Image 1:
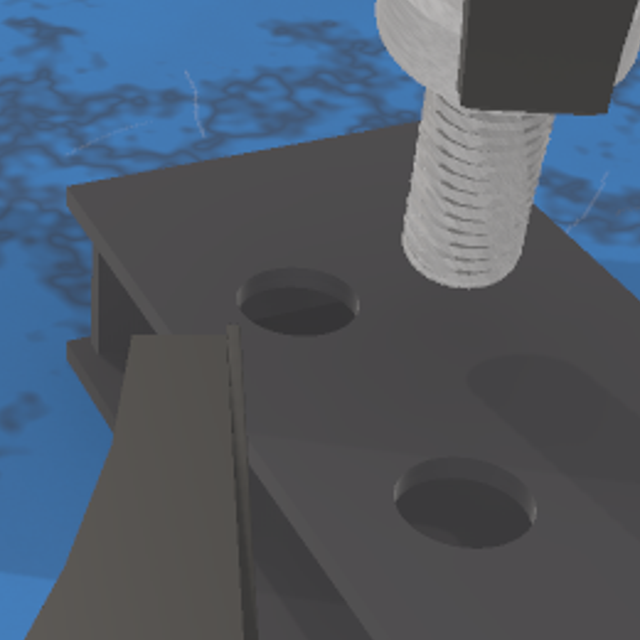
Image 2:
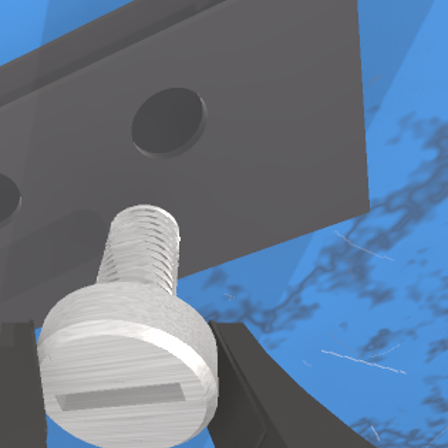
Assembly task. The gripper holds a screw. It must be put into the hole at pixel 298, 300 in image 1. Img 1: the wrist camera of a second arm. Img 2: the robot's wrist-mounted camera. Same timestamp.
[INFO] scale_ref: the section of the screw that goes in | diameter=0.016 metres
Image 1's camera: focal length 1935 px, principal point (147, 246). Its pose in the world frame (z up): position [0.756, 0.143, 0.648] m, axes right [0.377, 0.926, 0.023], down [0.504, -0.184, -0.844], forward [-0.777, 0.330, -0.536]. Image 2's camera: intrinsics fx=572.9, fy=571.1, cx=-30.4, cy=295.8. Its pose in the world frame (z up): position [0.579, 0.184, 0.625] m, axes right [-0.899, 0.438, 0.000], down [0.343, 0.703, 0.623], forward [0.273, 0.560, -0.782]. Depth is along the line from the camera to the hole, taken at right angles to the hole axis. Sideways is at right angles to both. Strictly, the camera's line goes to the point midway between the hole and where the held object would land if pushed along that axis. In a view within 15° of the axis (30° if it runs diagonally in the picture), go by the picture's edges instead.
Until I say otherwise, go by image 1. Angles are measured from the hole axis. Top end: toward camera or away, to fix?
away

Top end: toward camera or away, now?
toward

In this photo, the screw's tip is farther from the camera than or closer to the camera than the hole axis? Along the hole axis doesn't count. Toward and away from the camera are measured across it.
Closer

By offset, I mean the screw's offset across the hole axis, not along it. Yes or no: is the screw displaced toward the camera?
Yes

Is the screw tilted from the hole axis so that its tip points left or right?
Left

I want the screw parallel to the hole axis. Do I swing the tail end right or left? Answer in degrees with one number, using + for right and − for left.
-2

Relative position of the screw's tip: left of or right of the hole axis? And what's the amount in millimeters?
Right, 21 mm
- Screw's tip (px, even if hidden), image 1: (460, 244)
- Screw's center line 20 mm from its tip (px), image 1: (481, 141)
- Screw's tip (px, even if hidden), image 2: (144, 233)
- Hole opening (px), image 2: (169, 124)
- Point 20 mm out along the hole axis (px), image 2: (196, 163)
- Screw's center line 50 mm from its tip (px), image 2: (118, 387)
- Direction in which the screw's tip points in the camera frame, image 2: [0.31, -0.60, 0.74]
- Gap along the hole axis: 14 mm
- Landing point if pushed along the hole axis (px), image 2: (131, 204)
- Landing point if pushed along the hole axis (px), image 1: (449, 330)
